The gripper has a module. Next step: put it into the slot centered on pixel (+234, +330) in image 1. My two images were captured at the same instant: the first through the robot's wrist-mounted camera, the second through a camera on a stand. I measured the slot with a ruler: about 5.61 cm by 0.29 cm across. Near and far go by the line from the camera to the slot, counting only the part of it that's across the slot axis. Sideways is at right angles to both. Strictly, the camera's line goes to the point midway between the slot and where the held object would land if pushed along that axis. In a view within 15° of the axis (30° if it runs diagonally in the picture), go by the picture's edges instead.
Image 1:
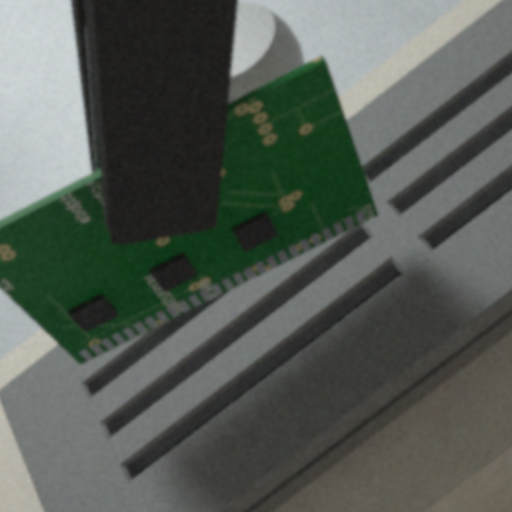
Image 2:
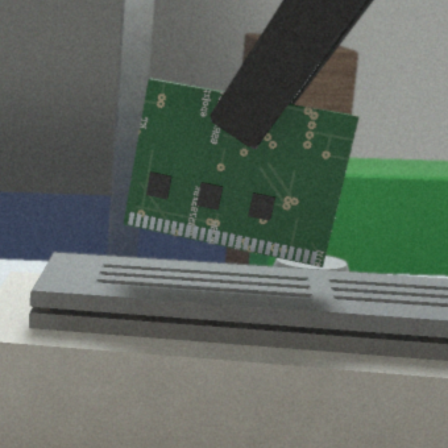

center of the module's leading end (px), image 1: (226, 287)
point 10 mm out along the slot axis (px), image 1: (209, 305)
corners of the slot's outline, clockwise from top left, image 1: (103, 423), (360, 225), (370, 235), (109, 435)
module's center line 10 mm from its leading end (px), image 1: (208, 259)
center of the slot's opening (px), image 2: (203, 280)
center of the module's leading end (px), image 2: (221, 245)
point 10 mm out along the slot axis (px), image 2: (206, 244)
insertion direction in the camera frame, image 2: [-0.02, 0.96, 0.29]
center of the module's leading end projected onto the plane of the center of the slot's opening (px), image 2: (218, 280)
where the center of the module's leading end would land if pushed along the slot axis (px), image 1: (251, 313)
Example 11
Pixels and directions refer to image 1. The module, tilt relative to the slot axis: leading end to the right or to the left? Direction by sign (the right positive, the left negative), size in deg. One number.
-5.3
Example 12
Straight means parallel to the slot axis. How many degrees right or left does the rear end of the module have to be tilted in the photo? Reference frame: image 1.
5.3° left.
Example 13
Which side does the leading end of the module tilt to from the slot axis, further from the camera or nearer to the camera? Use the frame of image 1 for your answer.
further
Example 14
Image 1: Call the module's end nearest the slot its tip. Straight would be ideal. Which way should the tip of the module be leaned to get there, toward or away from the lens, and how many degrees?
Toward the lens, 7.0°
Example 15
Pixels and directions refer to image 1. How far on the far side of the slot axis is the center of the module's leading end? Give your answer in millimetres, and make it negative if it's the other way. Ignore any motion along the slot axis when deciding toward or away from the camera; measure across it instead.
0
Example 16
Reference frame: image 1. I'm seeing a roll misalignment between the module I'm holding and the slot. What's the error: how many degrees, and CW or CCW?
8.7° CW
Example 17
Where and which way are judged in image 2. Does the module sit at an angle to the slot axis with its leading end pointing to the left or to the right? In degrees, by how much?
6.3° left
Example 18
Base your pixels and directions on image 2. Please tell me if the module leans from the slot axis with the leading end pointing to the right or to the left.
left
